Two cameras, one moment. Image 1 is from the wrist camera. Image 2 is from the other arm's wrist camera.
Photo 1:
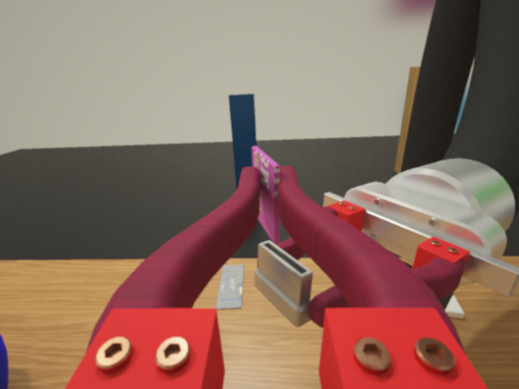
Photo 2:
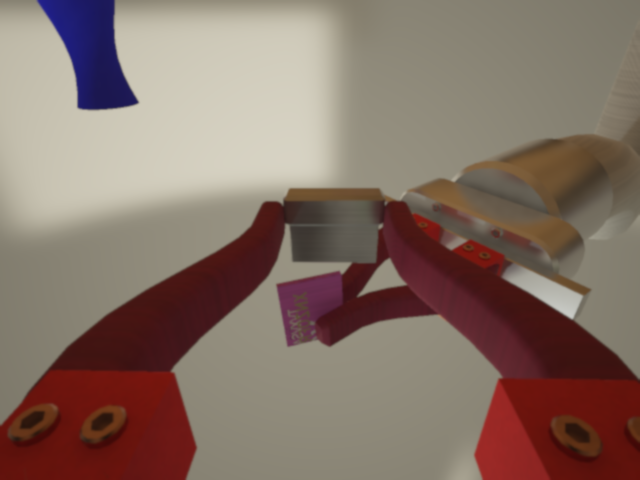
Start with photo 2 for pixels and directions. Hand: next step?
Tilt the held card's rear end 3° left and 5° toward the camera, pivoting on its leading end. Twist it 16° counterclockwise, as seen from its rear end. Shift the held card 8.9 mm right and 3.1 mm toward the camera. Then guide it straight in.

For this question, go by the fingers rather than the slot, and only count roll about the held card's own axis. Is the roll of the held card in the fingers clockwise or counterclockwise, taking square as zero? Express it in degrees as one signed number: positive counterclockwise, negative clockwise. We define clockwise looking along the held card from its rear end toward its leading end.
+20
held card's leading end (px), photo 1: x=266, y=227
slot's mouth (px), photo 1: x=283, y=256
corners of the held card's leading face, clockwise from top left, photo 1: x=254, y=214, x=259, y=213, x=279, y=243, x=274, y=244
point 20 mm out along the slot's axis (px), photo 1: x=286, y=212
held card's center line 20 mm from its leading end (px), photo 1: x=265, y=184
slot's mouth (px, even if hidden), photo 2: x=333, y=258
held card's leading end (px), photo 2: x=308, y=278
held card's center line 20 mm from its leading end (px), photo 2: x=313, y=317
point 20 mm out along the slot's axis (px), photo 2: x=333, y=305
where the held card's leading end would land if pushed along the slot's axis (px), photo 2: x=307, y=254
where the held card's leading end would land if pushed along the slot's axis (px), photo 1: x=265, y=248
